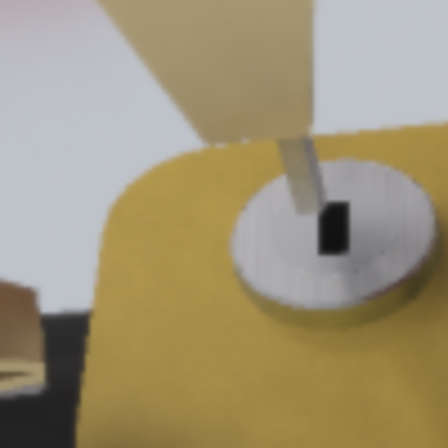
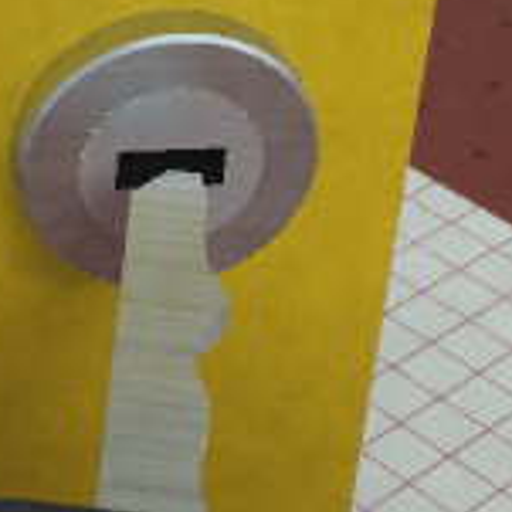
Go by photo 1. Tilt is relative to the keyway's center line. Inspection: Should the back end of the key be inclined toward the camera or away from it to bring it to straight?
The back end should be inclined 14° away from the camera.

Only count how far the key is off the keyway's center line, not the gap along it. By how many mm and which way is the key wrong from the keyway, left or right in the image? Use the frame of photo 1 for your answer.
1.4 mm left

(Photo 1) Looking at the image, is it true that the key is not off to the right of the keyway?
Yes
